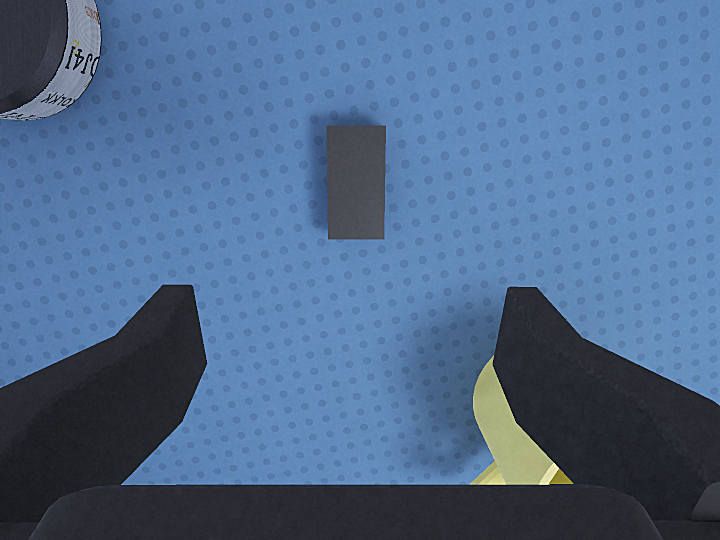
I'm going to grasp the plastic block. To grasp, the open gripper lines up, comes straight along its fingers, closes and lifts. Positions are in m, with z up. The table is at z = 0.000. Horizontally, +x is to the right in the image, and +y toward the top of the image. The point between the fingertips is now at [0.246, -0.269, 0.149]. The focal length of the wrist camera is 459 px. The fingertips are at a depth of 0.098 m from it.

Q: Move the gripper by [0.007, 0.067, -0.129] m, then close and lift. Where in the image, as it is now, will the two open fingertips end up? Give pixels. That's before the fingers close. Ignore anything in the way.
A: [296, 84] and [437, 87]

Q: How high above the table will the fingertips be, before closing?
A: 0.020 m

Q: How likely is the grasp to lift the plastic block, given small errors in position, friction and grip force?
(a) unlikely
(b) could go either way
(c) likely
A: a

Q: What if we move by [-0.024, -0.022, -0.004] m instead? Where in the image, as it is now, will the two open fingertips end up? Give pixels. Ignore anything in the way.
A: [112, 409] and [387, 410]

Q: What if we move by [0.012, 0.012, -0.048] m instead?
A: [285, 234] and [490, 235]

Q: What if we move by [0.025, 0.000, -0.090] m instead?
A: [334, 247] and [492, 249]

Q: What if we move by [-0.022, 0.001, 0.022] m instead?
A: [19, 370] and [407, 371]
